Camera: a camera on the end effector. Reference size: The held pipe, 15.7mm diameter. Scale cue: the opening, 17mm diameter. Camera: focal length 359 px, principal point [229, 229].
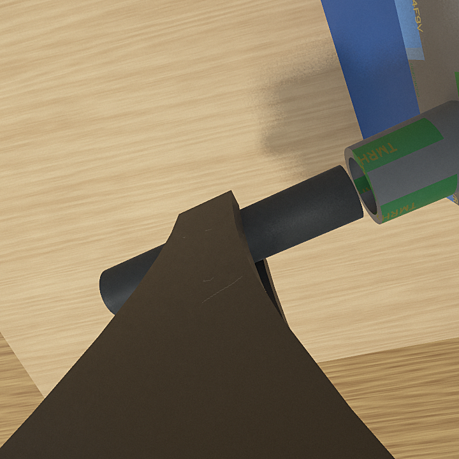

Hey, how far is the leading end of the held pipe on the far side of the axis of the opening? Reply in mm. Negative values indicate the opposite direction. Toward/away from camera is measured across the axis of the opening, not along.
0.0
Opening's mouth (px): [362, 186]
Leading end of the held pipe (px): [350, 191]
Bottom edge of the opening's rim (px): [375, 214]
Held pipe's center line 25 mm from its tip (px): [266, 227]
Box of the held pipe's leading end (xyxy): [338, 165, 363, 217]
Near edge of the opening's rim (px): [368, 183]
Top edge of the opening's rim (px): [349, 157]
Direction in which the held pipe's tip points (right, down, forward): [0.90, -0.40, -0.17]
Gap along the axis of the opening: 3.3 mm
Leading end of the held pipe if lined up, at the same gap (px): [350, 191]
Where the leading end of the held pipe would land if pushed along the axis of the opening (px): [362, 186]
